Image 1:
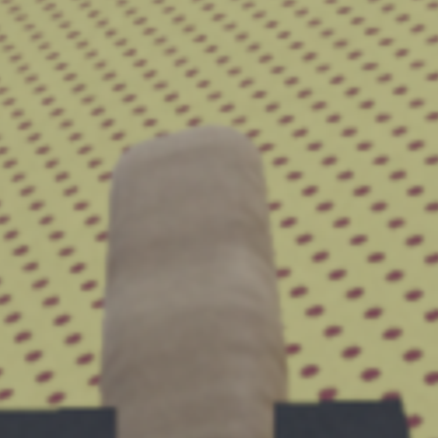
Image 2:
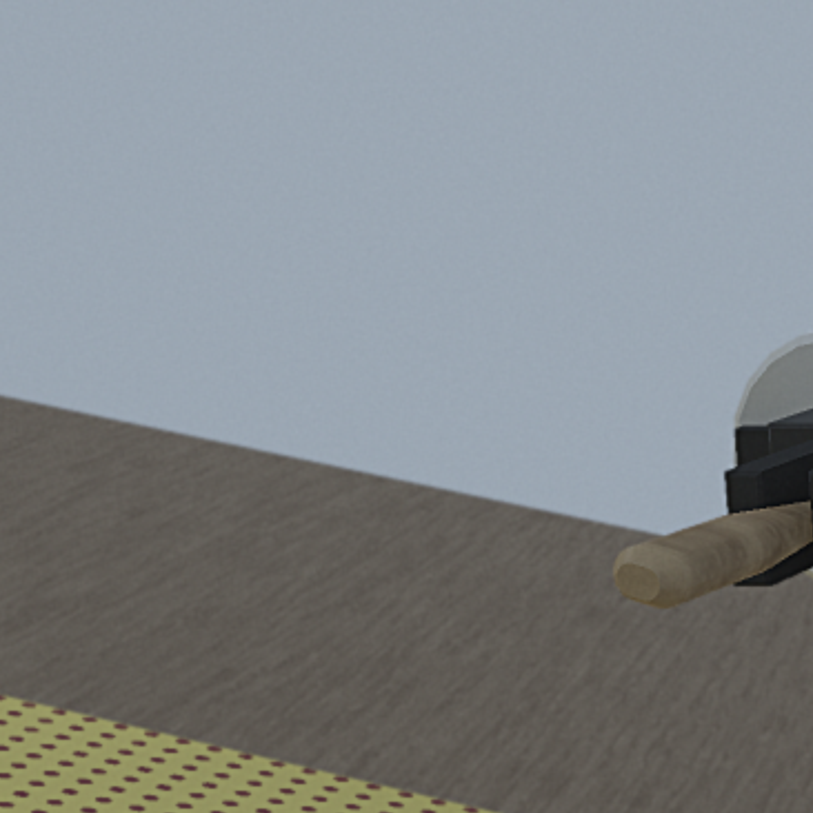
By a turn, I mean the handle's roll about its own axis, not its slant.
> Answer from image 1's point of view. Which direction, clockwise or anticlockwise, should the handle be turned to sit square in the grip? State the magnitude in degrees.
14° clockwise
